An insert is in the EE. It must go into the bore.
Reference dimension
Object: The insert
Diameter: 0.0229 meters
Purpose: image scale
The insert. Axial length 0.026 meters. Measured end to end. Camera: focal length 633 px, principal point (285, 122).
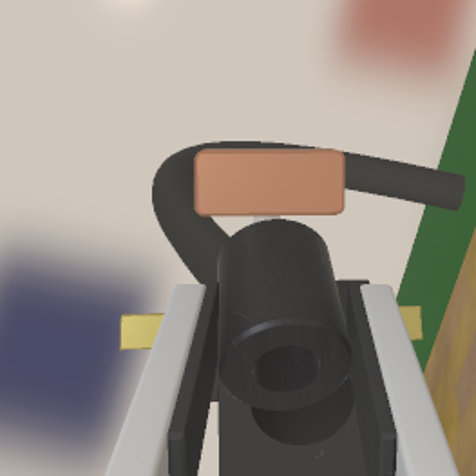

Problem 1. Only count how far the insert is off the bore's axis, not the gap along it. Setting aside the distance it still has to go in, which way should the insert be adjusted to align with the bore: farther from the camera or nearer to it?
Farther
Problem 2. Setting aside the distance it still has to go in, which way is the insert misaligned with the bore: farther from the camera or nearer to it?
Nearer
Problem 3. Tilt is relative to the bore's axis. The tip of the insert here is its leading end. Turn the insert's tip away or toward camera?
away
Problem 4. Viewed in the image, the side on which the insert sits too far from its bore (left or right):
Left
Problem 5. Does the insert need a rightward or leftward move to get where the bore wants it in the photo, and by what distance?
Rightward, 2.0 mm
